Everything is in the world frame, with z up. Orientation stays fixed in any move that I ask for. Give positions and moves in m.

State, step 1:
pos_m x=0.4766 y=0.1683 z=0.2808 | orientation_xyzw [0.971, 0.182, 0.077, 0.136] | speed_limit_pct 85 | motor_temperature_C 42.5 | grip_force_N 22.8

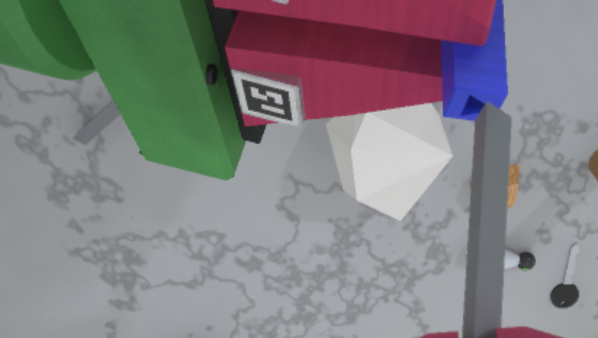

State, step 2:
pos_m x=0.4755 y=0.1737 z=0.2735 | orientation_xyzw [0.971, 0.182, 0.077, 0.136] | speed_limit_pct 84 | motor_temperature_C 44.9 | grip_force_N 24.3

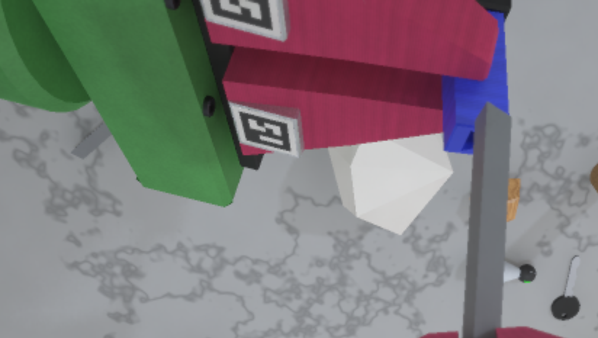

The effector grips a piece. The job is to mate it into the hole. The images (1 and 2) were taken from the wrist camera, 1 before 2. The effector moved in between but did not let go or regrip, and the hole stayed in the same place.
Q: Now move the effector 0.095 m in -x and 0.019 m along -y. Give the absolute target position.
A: x=0.3805 y=0.1547 z=0.2735
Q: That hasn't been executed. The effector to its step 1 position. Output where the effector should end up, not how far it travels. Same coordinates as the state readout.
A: x=0.4766 y=0.1683 z=0.2808
